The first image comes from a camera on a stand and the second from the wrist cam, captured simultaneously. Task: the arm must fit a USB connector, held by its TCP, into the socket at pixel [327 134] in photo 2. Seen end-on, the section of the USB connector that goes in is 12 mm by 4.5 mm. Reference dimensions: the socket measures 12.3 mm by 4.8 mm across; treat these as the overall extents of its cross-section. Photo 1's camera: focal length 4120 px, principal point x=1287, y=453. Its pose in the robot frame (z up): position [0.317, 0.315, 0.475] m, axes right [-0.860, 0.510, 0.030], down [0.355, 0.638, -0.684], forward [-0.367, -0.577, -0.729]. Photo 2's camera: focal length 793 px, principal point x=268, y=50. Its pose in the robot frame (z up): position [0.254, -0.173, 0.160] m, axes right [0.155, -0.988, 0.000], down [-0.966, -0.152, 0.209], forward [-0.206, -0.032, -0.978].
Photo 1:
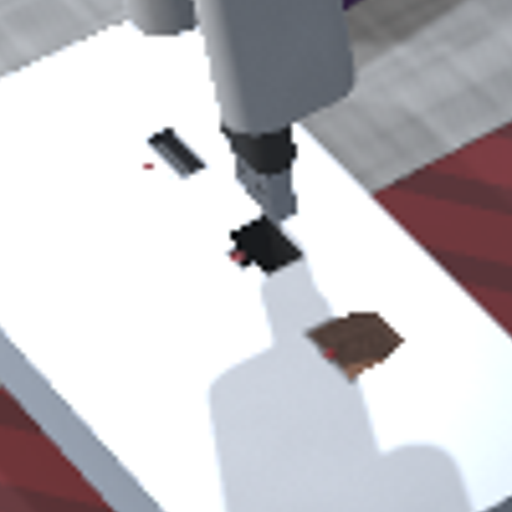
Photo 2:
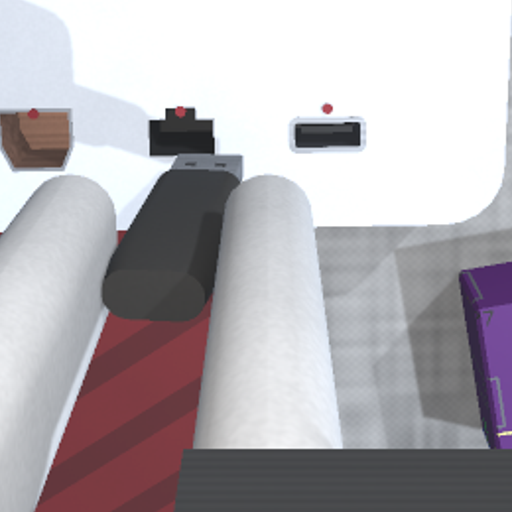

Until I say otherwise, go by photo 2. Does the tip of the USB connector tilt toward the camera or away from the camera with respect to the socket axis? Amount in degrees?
toward, 0.2°
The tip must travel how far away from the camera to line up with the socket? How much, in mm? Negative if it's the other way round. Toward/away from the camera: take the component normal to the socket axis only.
-4.6
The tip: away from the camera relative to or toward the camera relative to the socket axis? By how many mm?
away, 4.6 mm
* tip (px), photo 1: x=267, y=197
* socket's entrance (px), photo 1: x=176, y=153
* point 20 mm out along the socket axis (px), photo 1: x=155, y=59
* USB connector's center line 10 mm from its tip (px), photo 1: x=260, y=154
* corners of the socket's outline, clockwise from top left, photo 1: x=144, y=139, x=170, y=126, x=209, y=166, x=183, y=179
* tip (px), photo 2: x=210, y=165
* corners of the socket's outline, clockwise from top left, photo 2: x=294, y=123, x=360, y=122, x=360, y=146, x=294, y=147
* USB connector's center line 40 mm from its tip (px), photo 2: x=164, y=269
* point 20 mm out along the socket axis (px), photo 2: x=336, y=173
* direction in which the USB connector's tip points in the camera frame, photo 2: [0.09, -0.21, 0.97]
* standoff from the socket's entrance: 3.6 mm
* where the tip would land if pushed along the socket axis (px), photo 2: x=212, y=158
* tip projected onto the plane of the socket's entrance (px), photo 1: x=270, y=214
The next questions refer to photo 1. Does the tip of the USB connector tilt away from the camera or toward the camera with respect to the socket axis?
away
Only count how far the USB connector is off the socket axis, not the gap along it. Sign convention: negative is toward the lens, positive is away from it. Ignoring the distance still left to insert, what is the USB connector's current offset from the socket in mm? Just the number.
-18.5
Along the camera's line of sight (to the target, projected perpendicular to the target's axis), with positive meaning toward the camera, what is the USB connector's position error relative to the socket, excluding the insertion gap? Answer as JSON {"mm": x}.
{"mm": 18.5}
